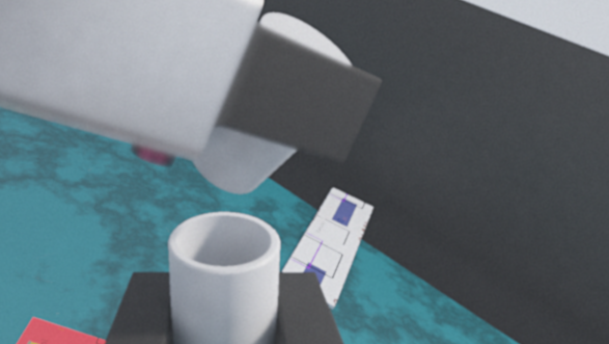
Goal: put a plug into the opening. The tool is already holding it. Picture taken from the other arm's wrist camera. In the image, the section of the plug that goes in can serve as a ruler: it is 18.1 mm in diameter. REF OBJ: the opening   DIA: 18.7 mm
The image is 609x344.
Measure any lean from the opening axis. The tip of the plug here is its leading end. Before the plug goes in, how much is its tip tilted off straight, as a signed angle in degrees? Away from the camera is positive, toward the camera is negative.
+18°
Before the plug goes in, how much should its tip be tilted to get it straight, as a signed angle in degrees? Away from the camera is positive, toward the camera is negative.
-18°
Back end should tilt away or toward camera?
away
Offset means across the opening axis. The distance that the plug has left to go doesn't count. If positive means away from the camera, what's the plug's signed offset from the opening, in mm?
+5 mm
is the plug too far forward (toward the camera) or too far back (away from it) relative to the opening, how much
too far back, 5 mm
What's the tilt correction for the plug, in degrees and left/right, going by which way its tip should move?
30° right
